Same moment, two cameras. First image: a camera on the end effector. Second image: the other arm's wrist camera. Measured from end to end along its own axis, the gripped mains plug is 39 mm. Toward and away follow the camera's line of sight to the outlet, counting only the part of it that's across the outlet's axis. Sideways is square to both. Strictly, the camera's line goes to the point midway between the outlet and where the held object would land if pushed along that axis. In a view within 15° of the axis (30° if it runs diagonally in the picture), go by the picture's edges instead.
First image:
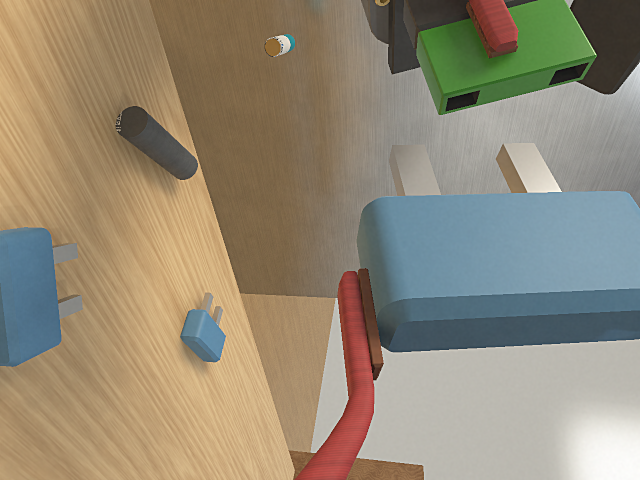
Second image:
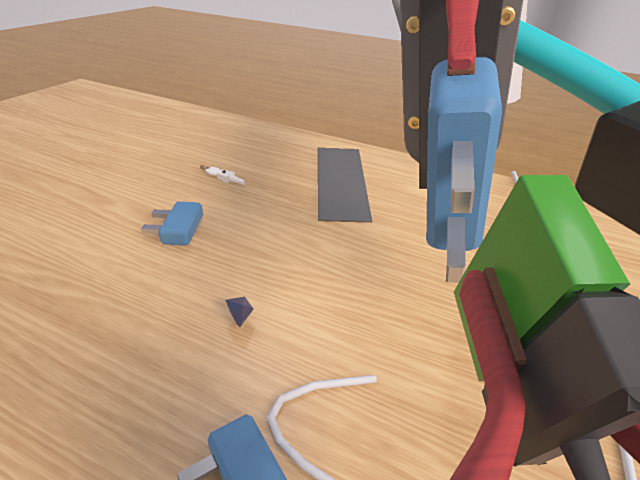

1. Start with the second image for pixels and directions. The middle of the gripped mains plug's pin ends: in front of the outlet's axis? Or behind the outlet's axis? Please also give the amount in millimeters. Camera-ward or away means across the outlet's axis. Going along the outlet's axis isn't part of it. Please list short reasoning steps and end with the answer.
The second image: leading end at (458, 242), outlet at (500, 242)
The first image: leading end at (460, 150), outlet at (514, 87)
Let g be the gap along the axis, d the offset away from the second image's camera, and s the offset to the right in the second image
s ≈ -6.9 mm
In the second image it looks 2.7 mm out along the axis: 0.85 g - 0.53 d - 0.03 s = 2.7
In the first image it looks -13.1 mm across the axis (right is positive): -0.54 d + 0.84 s = -13.1
Solving: g = 11.4 mm, d = 13.5 mm
=> Behind, 13.5 mm

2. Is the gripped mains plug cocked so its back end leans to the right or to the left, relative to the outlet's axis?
Right

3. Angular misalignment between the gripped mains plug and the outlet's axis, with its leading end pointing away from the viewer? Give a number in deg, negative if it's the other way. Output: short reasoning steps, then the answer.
Leading end at (458, 242)
30 mm back along its center line: (458, 157)
If it were straight, that would be at (428, 147)
The difference has a component of 16.8 px away from the viewer
At about 2.8 px/mm, that's 16.8 / 2.8 = 6.0 mm
Its back end leans asin(6.0 / 30) = 12° that way, so its leading end points toward the viewer
=> -12

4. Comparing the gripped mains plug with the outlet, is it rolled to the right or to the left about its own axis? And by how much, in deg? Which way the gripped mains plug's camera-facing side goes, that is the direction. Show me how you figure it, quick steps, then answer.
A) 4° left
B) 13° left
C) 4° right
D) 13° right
Across its leading end, its midline runs from (448, 241) to (468, 242)
Matched to the outlet, that would run from (448, 240) to (468, 244)
So it's rolled about 13° to the left
=> B

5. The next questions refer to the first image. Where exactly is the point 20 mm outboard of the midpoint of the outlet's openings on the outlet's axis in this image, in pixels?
(552, 169)

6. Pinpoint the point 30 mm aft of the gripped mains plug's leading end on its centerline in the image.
(512, 278)

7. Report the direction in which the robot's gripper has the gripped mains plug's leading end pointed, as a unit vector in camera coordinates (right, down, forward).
[-0.07, -0.80, 0.60]

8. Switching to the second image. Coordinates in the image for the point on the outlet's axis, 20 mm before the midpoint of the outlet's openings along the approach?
(468, 160)

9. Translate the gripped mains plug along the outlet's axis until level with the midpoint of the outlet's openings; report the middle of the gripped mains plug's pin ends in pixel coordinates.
(473, 289)

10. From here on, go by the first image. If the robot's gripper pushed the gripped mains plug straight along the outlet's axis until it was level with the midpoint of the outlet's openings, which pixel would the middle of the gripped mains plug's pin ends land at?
(442, 104)

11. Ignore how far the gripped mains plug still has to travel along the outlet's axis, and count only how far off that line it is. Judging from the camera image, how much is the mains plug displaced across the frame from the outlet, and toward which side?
13.7 mm toward the left

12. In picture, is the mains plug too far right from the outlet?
No

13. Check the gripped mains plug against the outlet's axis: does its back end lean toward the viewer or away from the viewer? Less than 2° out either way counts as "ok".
Toward
